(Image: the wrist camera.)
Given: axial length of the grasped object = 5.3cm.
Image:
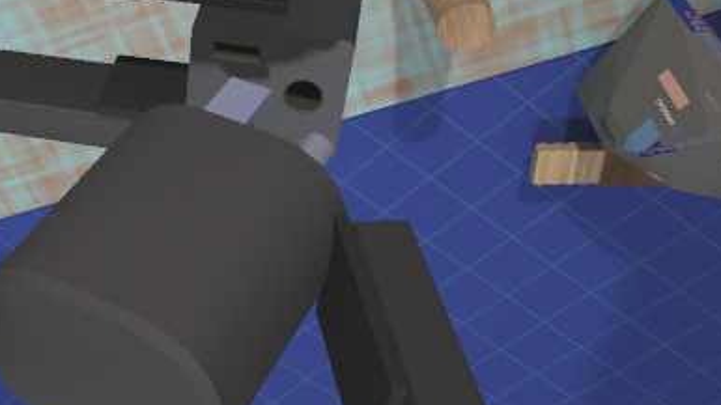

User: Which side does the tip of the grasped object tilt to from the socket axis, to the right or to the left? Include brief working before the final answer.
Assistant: Tip at (280, 131)
50 mm back along its center line: (103, 361)
If it were straight, that would be at (225, 390)
The difference has a component of 126.6 px to the left
At about 8.74 px/mm, that's 126.6 / 8.74 = 14.5 mm
Its tail end leans asin(14.5 / 50) = 17° that way, so its tip points to the right
Answer: right
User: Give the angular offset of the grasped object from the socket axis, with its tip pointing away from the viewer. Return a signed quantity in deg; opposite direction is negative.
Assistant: -4
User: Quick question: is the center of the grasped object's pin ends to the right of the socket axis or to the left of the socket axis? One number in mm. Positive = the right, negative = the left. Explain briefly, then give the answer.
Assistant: Tip at (280, 131), socket at (265, 91)
Gap along the axis ≈ 13.4 mm
Pushed straight in, it lands at (291, 81)
Its miss has a component of 23.6 px to the right
Scale that way ≈ 6.53 px/mm
Offset = 23.6 / 6.53 = 3.6 mm
Answer: 3.6
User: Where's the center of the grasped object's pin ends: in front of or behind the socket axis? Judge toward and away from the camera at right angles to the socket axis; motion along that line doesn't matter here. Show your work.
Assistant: Tip at (280, 131), socket at (265, 91)
Gap along the axis ≈ 13.4 mm
Pushed straight in, it lands at (291, 81)
Its miss has a component of 15.3 px toward the viewer
Scale that way ≈ 5.34 px/mm
Offset = 15.3 / 5.34 = 2.9 mm
Answer: in front
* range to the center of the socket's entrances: 17.8 cm
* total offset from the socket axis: 4.6 mm
